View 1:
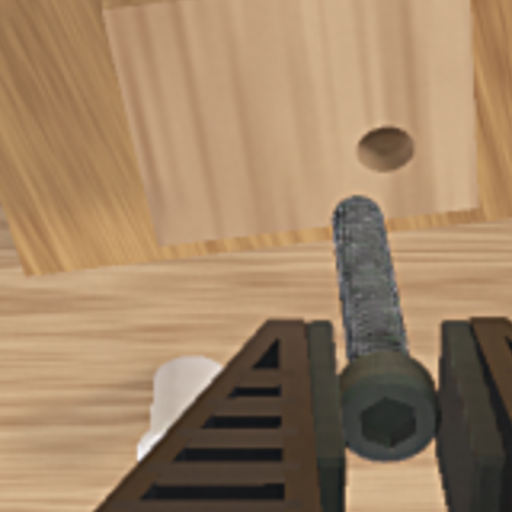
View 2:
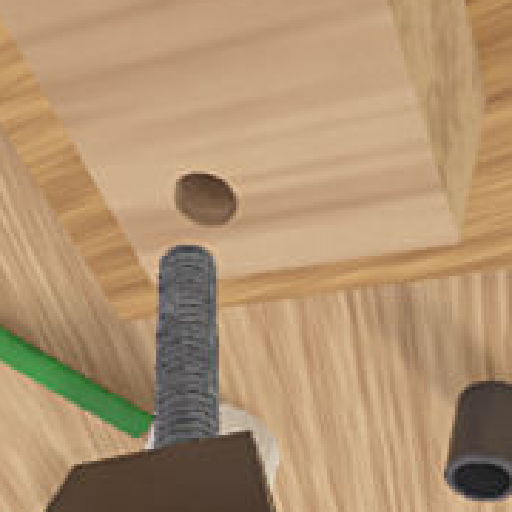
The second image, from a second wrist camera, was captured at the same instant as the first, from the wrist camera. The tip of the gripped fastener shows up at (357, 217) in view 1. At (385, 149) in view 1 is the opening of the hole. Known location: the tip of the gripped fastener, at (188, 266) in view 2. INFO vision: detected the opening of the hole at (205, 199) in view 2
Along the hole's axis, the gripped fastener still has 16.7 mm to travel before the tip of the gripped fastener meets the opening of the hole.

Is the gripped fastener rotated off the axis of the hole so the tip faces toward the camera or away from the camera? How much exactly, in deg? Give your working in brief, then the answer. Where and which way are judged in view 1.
If it were straight, the gripped fastener would be seen about 43° from end-on
It's seen about 28° from end-on
Its tail end leans 43 - 28 = 15° toward the camera, so its tip points away from the camera
=> 15 degrees away
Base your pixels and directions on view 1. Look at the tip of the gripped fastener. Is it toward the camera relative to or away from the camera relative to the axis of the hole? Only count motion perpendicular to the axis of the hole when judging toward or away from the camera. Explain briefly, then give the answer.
View 1: tip at (357, 217), hole at (385, 149)
View 2: tip at (188, 266), hole at (205, 199)
Let g be the gap along the axis, d the offset away from view 1's camera, and s the offset to the right in view 1
s ≈ -4.6 mm
In view 1 it looks 7.0 mm out along the axis: 0.65 g + 0.76 d + 0.02 s = 7.0
In view 2 it looks 0.6 mm across the axis (right is positive): -0.75 d + 0.67 s = 0.6
Solving: g = 16.7 mm, d = -4.9 mm
=> Toward
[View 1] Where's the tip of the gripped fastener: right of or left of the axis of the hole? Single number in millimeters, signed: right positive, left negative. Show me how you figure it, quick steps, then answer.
Tip at (357, 217), hole at (385, 149)
Gap along the axis ≈ 16.7 mm
Pushed straight in, it lands at (343, 125)
Its miss has a component of 37.3 px left
Scale that way ≈ 8.05 px/mm
Offset = 37.3 / 8.05 = 4.6 mm
=> -4.6
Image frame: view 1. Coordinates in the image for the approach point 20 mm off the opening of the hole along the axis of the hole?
(406, 262)
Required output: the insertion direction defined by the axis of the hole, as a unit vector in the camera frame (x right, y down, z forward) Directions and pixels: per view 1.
[-0.04, -0.59, 0.81]
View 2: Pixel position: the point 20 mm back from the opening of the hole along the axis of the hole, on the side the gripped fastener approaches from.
(158, 331)
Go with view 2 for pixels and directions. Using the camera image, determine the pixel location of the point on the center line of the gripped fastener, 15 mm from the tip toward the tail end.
(187, 371)
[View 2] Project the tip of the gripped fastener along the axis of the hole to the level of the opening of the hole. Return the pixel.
(227, 156)
